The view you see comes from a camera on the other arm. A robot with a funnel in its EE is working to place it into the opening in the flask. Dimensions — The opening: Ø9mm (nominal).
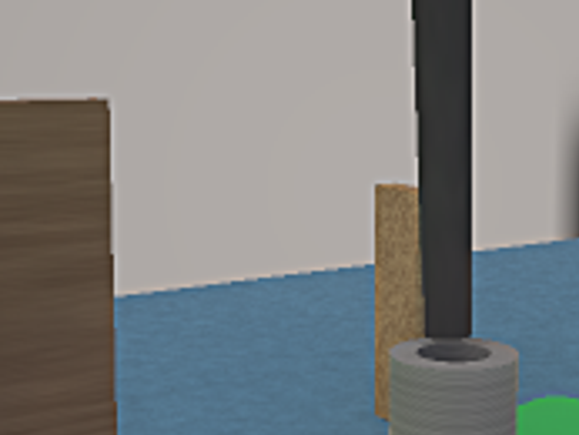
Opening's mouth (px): [453, 352]
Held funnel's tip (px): [448, 335]
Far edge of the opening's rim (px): [454, 342]
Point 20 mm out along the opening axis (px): [456, 185]
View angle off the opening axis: 75.1 degrees
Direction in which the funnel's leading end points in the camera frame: [0.02, 1.00, 0.03]

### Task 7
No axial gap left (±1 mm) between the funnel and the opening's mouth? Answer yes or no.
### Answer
Yes
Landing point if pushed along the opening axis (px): [448, 341]
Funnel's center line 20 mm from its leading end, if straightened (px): [450, 174]

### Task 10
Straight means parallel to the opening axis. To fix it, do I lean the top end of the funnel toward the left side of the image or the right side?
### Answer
Right side

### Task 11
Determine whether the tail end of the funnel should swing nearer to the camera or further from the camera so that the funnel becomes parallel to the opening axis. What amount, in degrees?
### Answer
Nearer, 5.3 degrees

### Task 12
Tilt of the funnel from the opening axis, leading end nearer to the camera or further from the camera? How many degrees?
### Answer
Nearer, 5.3 degrees

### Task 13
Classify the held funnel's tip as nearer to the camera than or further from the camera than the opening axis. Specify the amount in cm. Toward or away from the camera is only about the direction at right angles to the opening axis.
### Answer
Further, 0.52 cm

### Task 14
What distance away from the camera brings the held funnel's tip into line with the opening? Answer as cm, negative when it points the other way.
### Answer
-0.52
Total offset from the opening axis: 0.52 cm
